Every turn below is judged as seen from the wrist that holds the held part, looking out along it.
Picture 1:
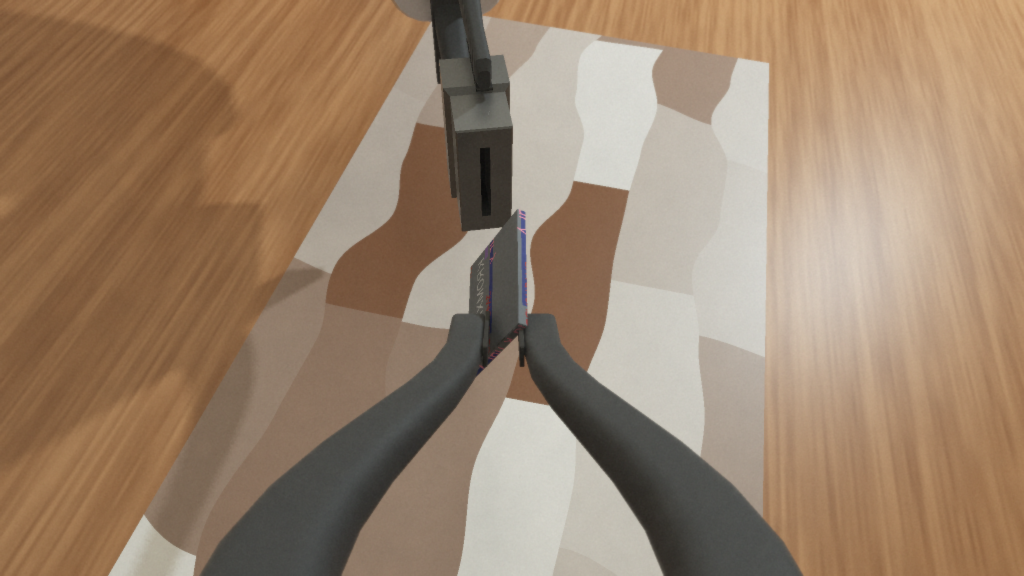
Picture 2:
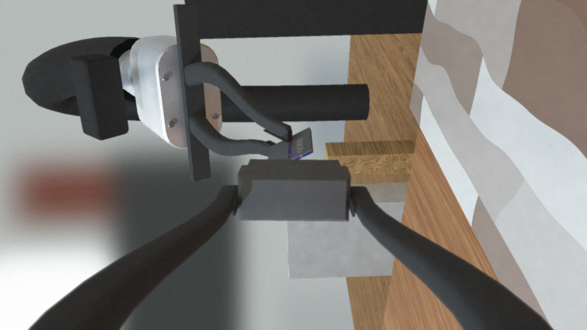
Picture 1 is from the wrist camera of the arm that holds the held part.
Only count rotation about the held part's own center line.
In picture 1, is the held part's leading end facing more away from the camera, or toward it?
away
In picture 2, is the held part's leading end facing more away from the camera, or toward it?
toward
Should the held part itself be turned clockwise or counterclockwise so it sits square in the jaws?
counterclockwise
